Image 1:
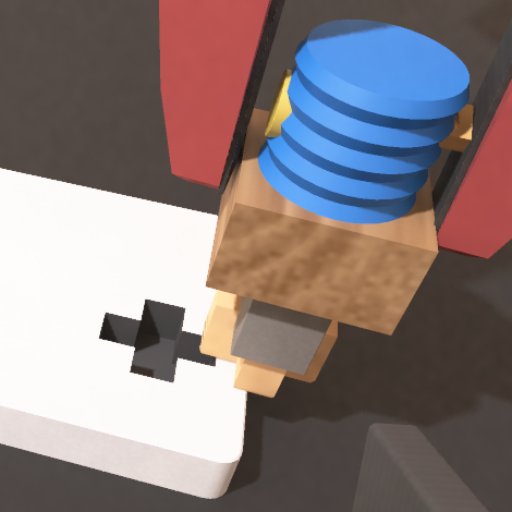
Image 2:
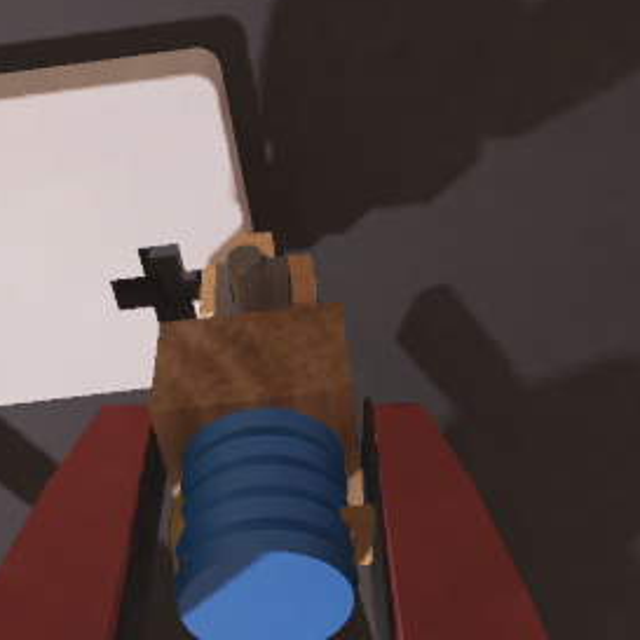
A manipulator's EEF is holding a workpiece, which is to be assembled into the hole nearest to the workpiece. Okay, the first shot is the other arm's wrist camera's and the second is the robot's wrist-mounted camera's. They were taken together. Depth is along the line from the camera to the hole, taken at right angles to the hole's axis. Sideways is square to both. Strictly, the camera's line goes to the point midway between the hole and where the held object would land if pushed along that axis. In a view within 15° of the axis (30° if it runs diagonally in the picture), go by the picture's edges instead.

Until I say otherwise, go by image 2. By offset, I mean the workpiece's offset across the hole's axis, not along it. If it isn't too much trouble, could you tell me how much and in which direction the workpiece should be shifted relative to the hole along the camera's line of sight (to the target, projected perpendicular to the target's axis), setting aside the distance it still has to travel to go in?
5.3 mm away from the camera

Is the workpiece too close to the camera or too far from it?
Too close

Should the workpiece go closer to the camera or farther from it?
Farther

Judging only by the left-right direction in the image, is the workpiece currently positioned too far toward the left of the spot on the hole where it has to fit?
No

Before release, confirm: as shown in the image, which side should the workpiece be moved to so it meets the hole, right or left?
Left

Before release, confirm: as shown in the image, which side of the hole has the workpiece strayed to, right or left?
Right

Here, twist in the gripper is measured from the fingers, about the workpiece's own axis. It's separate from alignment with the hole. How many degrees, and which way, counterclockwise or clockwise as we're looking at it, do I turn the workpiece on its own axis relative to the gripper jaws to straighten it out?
6.7 degrees clockwise
